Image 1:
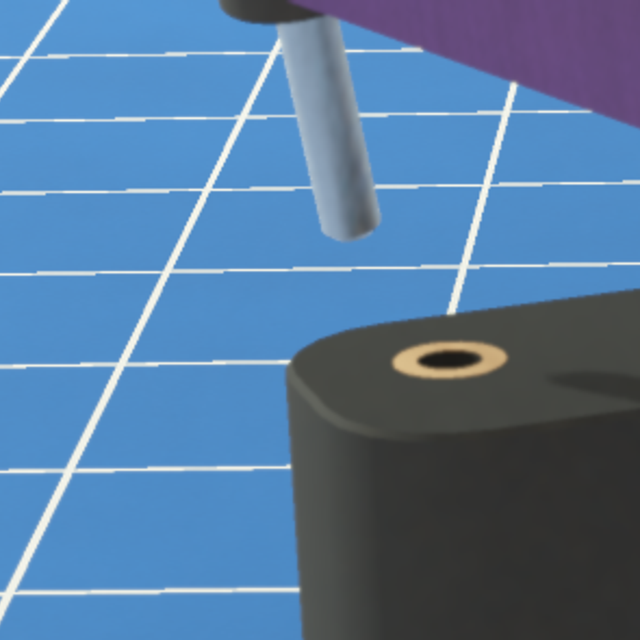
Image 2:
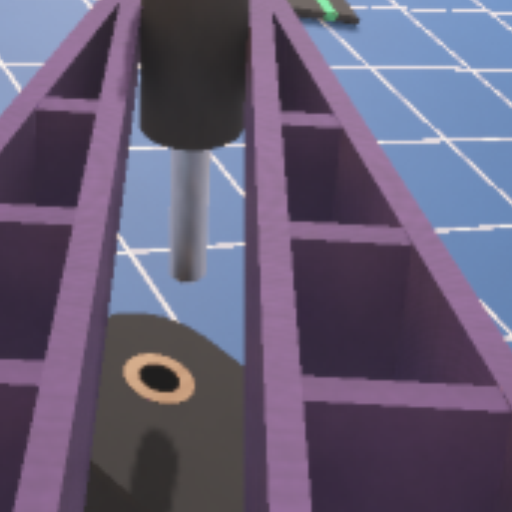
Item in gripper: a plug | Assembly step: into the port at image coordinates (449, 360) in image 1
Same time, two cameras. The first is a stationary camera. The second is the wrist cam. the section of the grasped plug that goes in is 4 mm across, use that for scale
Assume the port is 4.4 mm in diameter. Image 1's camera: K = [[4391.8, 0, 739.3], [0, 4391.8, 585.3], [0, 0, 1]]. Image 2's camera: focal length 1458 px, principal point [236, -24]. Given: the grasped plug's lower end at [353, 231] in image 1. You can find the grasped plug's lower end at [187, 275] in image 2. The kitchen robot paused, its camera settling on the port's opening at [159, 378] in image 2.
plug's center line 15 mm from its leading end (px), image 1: [308, 28]
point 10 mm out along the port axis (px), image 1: [442, 214]
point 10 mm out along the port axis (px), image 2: [185, 299]
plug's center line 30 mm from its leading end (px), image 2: [194, 15]
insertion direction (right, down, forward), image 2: [-0.28, 0.89, 0.37]
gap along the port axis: 7.7 mm
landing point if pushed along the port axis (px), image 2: [167, 334]
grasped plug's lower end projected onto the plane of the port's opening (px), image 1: [359, 342]
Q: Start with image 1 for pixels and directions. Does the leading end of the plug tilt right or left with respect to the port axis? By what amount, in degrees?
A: right, 8 deg
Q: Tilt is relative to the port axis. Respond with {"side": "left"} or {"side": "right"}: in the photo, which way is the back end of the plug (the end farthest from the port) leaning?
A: {"side": "left"}
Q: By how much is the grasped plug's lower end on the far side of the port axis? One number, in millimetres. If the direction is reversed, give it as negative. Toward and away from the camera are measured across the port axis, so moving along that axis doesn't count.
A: 4.9
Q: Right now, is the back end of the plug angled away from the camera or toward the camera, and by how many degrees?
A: Toward the camera, 12 degrees
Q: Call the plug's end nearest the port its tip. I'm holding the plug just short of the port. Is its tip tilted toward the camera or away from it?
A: Away from the camera.
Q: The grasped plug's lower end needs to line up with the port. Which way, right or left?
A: right
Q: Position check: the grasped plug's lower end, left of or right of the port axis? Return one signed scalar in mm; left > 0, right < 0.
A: 5.9
